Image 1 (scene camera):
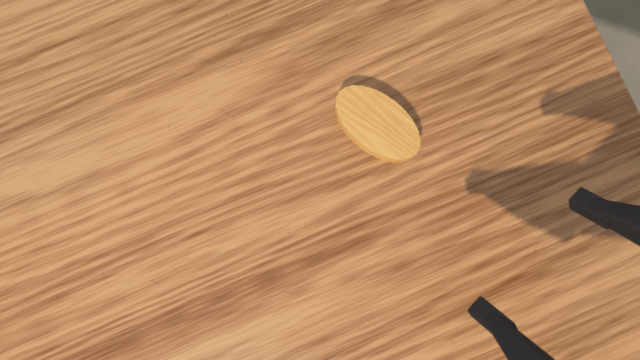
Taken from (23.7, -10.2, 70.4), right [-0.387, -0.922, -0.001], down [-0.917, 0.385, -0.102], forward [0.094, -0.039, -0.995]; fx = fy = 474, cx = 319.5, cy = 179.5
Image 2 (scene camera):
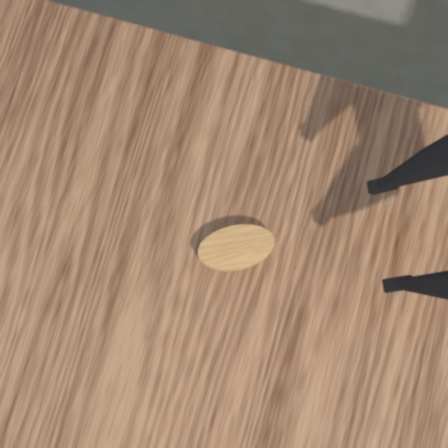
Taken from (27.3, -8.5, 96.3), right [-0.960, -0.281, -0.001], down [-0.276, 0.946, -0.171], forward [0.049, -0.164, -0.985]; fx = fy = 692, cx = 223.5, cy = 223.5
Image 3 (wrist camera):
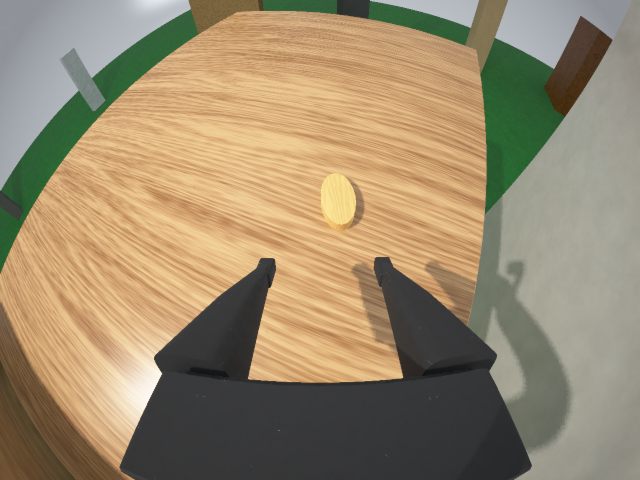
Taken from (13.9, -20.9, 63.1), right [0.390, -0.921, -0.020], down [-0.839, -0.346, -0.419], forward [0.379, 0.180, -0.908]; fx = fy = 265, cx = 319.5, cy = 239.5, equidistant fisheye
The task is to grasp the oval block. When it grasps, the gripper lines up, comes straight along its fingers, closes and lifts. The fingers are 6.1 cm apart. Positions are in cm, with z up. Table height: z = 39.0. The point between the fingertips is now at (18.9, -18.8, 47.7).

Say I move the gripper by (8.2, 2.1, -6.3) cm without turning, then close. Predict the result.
The fingers miss it, and close on air.
